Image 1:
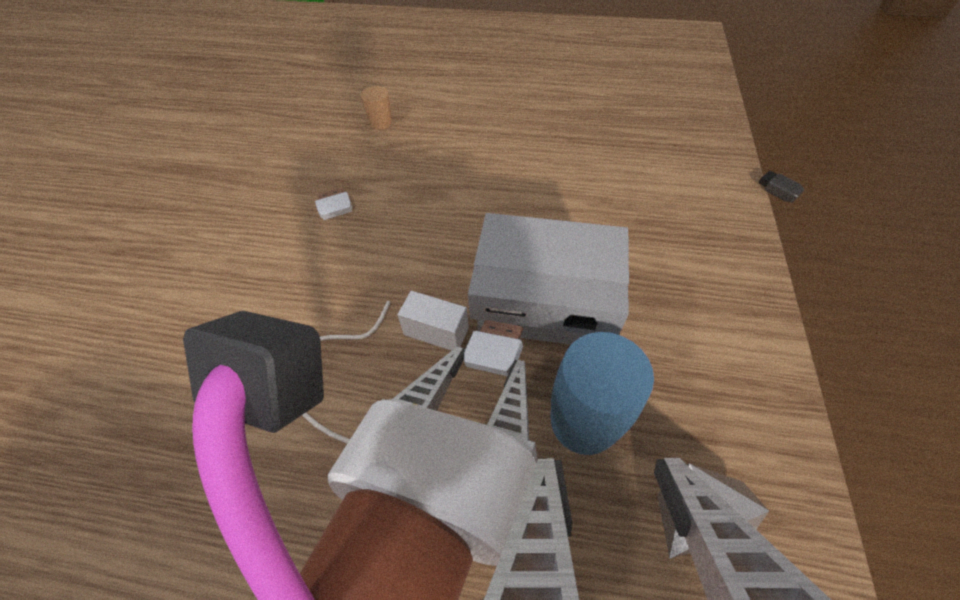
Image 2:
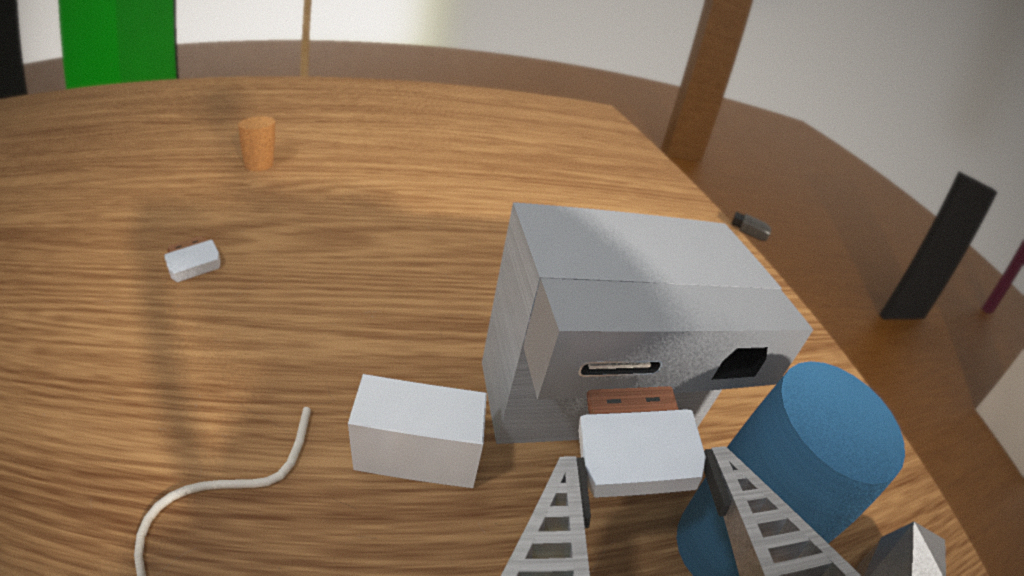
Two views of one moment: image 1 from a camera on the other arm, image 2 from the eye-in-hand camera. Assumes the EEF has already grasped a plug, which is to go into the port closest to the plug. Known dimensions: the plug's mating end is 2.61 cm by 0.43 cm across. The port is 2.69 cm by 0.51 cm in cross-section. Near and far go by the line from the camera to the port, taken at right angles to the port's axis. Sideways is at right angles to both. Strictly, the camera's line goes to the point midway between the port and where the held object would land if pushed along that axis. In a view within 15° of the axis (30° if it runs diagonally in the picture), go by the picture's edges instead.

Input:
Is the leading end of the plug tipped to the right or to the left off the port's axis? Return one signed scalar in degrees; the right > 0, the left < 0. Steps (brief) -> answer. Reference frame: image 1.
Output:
Leading end at (503, 324)
30 mm back along its center line: (487, 364)
If it were straight, that would be at (496, 366)
The difference has a component of 9.2 px to the left
At about 1.65 px/mm, that's 9.2 / 1.65 = 5.6 mm
Its back end leans asin(5.6 / 30) = 11° that way, so its leading end points to the right
So: +11
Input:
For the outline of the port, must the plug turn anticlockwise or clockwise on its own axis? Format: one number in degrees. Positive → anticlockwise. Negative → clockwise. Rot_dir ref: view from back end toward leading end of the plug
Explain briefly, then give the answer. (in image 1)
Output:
Across its leading end, its midline runs from (485, 321) to (523, 328)
Matched to the port, that would run from (484, 318) to (523, 330)
So it's rolled about 12° anticlockwise
So: -12
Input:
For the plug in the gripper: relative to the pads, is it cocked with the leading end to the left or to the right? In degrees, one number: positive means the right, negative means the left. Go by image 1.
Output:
0
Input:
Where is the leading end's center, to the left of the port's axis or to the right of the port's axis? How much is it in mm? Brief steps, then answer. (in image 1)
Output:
Leading end at (503, 324), port at (505, 312)
Gap along the axis ≈ 8.6 mm
Pushed straight in, it lands at (505, 313)
Its miss has a component of 0.3 px to the right
Scale that way ≈ 1.54 px/mm
Offset = 0.3 / 1.54 = 0.2 mm
So: Right, 0.2 mm
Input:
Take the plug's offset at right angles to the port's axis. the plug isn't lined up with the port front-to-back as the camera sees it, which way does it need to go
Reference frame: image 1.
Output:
forward, toward the camera
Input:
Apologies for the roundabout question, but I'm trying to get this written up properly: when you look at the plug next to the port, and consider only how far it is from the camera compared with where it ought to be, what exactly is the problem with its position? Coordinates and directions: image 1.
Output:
It's too far from the camera
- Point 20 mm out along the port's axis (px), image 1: (501, 338)
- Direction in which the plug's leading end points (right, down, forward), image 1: [0.35, -0.77, 0.53]
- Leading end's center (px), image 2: (630, 392)
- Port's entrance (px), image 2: (621, 368)
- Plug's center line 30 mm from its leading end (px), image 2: (646, 477)
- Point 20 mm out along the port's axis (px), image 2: (643, 419)
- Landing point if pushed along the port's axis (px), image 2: (621, 371)
